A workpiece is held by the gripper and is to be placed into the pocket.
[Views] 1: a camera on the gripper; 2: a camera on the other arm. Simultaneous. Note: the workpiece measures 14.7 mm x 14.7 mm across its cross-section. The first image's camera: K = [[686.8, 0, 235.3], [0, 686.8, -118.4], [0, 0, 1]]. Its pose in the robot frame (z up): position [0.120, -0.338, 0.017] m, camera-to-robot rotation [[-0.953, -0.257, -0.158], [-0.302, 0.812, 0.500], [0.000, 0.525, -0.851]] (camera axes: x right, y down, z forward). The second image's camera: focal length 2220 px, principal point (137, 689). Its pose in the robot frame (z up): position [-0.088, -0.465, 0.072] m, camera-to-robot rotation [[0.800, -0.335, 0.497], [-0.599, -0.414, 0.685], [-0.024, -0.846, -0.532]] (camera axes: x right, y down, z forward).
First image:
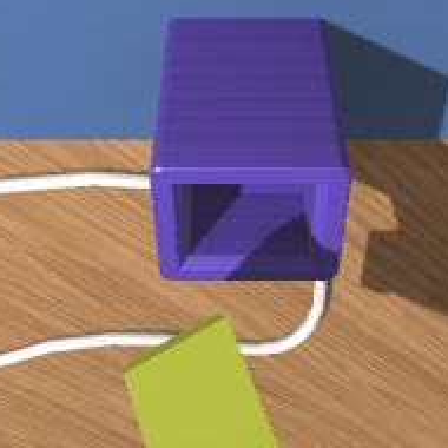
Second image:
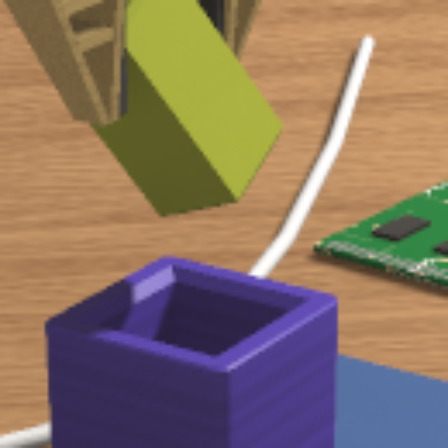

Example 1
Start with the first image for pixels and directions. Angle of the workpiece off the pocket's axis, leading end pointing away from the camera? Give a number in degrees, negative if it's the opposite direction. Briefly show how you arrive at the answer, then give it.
If it were straight, the workpiece would be seen about 65° from end-on
It's seen about 87° from end-on
Its rear end leans 87 - 65 = 22° farther from the camera, so its leading end points closer to the camera
Final answer: -22
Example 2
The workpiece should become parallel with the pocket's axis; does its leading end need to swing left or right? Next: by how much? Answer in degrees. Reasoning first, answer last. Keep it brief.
Leading end at (172, 340)
10 mm back along its center line: (201, 421)
If it were straight, that would be at (166, 425)
The difference has a component of 33.6 px right
At about 7.64 px/mm, that's 33.6 / 7.64 = 4.4 mm
Its rear end leans asin(4.4 / 10) = 26° that way, so its leading end points left
Final answer: right, 26 deg
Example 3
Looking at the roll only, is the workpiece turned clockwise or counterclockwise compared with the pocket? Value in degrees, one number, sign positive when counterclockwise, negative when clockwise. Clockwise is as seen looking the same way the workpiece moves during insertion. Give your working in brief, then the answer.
Across its leading end, its midline runs from (130, 363) to (213, 317)
Matched to the pocket, that would run from (130, 363) to (213, 317)
So it's rolled about 0°
Final answer: 0
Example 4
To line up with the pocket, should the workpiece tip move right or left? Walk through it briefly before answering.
Leading end at (172, 340), pocket at (249, 229)
Gap along the axis ≈ 15.1 mm
Pushed straight in, it lands at (180, 236)
Its miss has a component of 69.0 px left
Scale that way ≈ 6.3 px/mm
Offset = 69.0 / 6.3 = 11.0 mm
Final answer: right
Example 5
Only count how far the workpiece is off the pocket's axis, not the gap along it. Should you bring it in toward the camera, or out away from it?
In toward the camera
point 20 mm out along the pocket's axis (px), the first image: (252, 373)
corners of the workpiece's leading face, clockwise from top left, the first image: (128, 361), (216, 313), (211, 321), (131, 365)
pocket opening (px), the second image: (192, 309)
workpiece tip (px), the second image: (225, 176)
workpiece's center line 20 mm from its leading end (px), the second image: (143, 64)
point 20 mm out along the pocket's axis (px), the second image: (191, 167)
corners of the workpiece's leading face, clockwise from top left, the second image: (211, 153), (278, 137), (239, 201), (172, 215)
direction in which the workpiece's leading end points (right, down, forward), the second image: [0.56, 0.62, 0.55]
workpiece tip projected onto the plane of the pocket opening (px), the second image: (225, 280)
